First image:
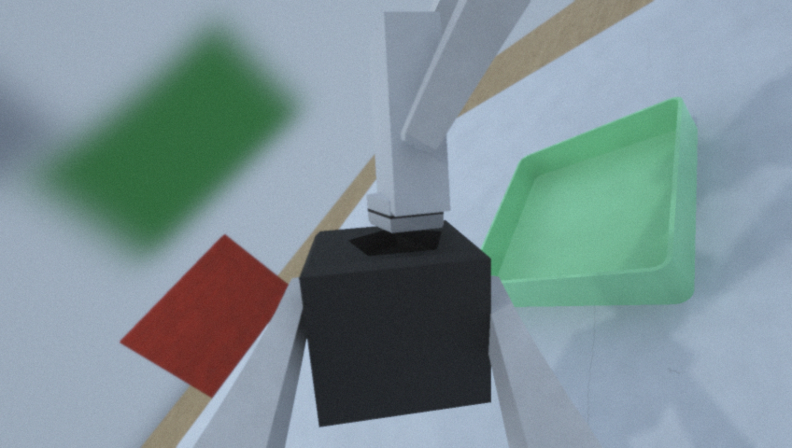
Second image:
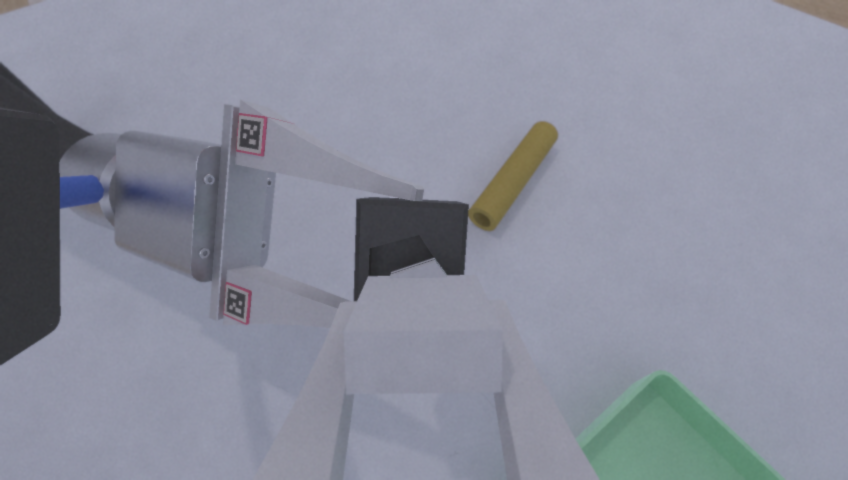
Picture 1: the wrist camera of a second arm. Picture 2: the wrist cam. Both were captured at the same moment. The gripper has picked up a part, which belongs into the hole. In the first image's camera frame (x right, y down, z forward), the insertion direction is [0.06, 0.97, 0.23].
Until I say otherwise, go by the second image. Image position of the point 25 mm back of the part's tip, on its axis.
(423, 315)
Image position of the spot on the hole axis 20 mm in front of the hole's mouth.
(400, 289)
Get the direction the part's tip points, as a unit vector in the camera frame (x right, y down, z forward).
[-0.01, -0.13, 0.99]
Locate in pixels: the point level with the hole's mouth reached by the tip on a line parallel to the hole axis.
(422, 290)
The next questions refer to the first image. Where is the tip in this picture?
(409, 222)
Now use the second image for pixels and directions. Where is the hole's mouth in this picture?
(403, 275)
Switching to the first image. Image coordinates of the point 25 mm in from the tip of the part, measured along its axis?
(405, 141)
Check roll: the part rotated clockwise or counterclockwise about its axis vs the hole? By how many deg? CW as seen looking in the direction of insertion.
4° counterclockwise
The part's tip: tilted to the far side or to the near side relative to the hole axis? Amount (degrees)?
0°
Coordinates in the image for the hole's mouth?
(397, 240)
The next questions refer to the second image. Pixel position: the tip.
(422, 292)
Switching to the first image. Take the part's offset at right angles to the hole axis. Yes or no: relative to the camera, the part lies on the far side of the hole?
Yes
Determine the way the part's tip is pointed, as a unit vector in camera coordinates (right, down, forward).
[0.06, 0.97, 0.23]
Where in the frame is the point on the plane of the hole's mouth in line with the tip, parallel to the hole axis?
(410, 232)
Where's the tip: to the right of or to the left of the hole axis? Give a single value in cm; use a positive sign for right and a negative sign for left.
0.42
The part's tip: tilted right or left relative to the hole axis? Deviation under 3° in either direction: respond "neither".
neither
